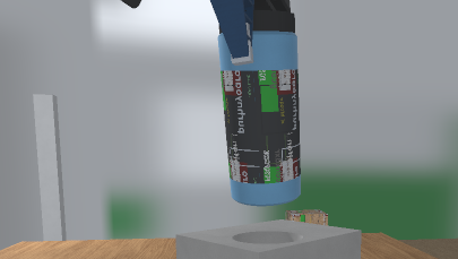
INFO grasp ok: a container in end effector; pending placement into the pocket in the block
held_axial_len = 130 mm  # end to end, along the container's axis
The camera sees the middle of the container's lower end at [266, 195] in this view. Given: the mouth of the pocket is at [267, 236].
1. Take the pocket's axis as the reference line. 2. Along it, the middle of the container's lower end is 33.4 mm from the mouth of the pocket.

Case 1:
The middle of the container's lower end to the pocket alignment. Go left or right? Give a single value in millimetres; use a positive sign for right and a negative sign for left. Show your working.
Bottom at [266, 195], pocket at [267, 236]
Gap along the axis ≈ 33.4 mm
Pushed straight in, it lands at [266, 237]
Its miss has a component of 1.2 px left
Scale that way ≈ 1.25 px/mm
Offset = 1.2 / 1.25 = 1.0 mm
Answer: +1.0
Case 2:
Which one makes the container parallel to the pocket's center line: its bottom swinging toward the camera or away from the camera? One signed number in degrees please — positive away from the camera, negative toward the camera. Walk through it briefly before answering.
If it were straight, the container would be seen about 85° from end-on
It's seen about 73° from end-on
Its top leans 85 - 73 = 12° toward the camera, so its bottom points away from the camera
Answer: -12
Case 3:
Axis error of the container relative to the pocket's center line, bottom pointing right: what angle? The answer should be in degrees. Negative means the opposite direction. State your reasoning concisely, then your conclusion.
Bottom at [266, 195]
50 mm back along its center line: [263, 132]
If it were straight, that would be at [266, 131]
The difference has a component of 3.2 px left
At about 1.32 px/mm, that's 3.2 / 1.32 = 2.4 mm
Its top leans asin(2.4 / 50) = 3° that way, so its bottom points right
Answer: +3
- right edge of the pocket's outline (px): [302, 236]
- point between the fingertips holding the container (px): [259, 77]
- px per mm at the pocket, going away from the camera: 0.2
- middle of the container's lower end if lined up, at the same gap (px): [267, 195]
